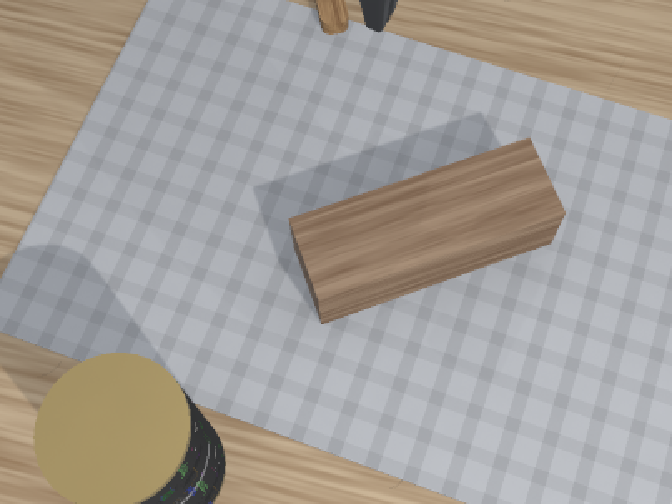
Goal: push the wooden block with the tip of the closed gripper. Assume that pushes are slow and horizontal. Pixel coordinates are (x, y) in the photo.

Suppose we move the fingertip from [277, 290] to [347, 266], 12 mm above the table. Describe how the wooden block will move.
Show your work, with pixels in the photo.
In the photo, it goes mostly right.
The center of mass is at [425, 231]. Projected to the push's height, it's at [423, 239].
The push's line passes through the center of mass.
Pushing right, through the center of mass, slides it with almost no turn.
Answer: It slides along with almost no turn.
